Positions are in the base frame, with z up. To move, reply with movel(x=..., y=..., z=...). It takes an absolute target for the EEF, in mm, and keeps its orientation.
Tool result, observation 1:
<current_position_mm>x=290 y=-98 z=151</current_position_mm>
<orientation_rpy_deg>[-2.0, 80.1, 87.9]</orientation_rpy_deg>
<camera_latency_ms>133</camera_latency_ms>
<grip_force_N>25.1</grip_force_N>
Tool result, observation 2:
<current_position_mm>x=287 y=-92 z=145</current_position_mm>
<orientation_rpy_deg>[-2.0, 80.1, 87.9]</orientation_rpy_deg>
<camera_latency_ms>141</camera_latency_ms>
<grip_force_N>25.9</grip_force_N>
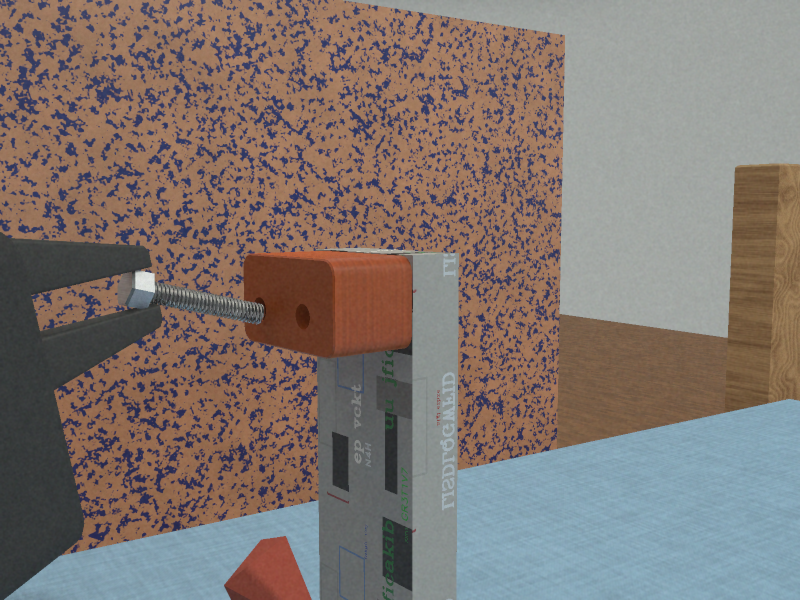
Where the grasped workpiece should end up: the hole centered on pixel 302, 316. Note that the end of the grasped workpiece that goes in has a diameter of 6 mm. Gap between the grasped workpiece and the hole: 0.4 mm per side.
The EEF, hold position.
movel(x=287, y=-92, z=145)
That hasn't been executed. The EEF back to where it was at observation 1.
movel(x=290, y=-98, z=151)
